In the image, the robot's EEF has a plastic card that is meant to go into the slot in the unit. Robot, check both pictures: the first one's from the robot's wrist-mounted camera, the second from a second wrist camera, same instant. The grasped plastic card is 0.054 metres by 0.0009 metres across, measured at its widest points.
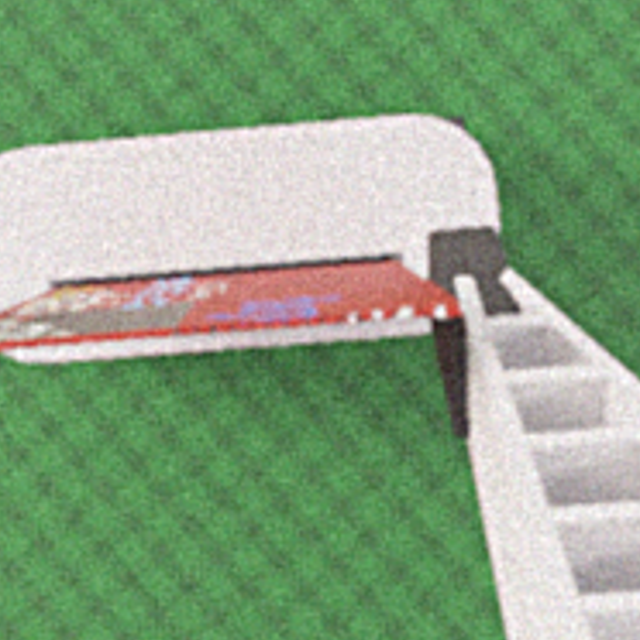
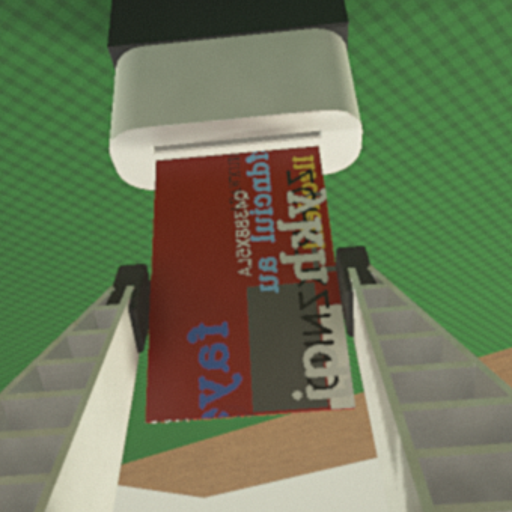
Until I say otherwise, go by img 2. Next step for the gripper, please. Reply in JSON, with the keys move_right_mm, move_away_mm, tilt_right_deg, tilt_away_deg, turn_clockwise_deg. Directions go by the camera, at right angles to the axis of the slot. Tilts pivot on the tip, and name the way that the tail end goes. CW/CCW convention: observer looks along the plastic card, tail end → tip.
{"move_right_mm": 0.0, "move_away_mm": 0.1, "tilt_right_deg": 0, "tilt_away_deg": 0, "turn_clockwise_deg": 0}
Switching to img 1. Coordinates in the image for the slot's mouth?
(225, 275)
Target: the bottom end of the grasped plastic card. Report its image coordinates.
(224, 278)
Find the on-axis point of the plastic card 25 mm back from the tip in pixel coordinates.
(216, 289)
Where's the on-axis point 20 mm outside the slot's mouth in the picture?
(218, 284)
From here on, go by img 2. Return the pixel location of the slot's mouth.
(236, 142)
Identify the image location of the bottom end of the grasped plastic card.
(237, 153)
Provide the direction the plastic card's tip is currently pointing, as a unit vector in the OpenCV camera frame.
[-0.04, -0.84, 0.55]
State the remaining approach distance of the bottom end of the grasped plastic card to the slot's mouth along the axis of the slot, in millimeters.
4.7 mm
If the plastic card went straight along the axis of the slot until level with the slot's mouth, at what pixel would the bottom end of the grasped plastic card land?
(236, 142)
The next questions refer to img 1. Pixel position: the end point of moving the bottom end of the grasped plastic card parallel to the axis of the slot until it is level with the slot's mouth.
(225, 276)
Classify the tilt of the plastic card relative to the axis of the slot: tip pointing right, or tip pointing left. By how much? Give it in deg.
0°
